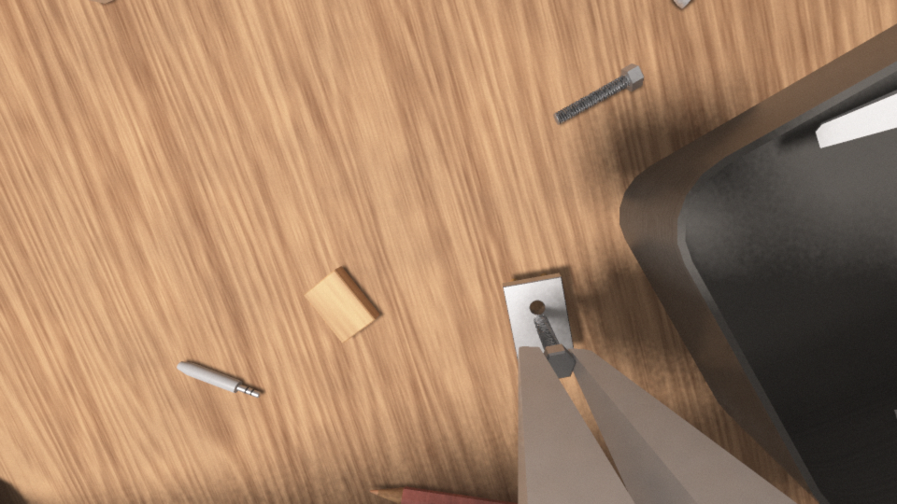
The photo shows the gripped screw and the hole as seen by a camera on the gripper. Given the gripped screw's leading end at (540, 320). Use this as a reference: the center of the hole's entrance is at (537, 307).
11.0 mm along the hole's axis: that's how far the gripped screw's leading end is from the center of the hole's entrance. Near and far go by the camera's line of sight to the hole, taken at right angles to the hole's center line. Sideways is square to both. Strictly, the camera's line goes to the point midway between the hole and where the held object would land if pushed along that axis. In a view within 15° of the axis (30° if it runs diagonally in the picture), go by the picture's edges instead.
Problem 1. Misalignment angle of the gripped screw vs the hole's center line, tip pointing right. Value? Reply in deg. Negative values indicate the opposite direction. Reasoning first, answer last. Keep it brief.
Tip at (540, 320)
30 mm back along its center line: (554, 353)
If it were straight, that would be at (551, 351)
The difference has a component of 2.6 px right
At about 2.95 px/mm, that's 2.6 / 2.95 = 0.9 mm
Its back end leans asin(0.9 / 30) = 2° that way, so its tip points left
Final answer: -2
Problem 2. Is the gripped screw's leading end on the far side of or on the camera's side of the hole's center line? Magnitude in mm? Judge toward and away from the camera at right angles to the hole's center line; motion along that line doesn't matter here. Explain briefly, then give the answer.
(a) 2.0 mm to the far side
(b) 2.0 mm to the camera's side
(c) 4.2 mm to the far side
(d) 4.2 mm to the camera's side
Tip at (540, 320), hole at (537, 307)
Gap along the axis ≈ 11.0 mm
Pushed straight in, it lands at (537, 311)
Its miss has a component of 4.2 px away from the camera
Scale that way ≈ 2.13 px/mm
Offset = 4.2 / 2.13 = 2.0 mm
Final answer: a
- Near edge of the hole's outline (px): (534, 300)
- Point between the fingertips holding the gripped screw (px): (553, 352)
